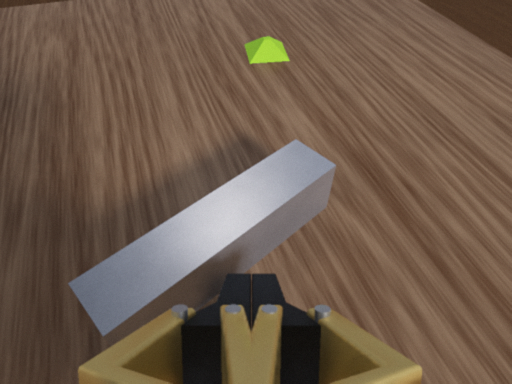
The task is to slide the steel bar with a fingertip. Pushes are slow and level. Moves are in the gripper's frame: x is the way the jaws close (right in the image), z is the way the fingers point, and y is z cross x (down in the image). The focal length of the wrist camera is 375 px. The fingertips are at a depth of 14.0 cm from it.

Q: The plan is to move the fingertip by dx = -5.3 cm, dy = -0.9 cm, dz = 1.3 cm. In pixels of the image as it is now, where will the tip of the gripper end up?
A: (120, 263)

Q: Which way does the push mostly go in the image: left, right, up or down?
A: left

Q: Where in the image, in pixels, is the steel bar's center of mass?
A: (222, 237)

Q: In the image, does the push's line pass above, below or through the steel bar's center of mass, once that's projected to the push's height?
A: Below it

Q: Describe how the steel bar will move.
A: It slides, and turns clockwise by about 25° (seen from above).
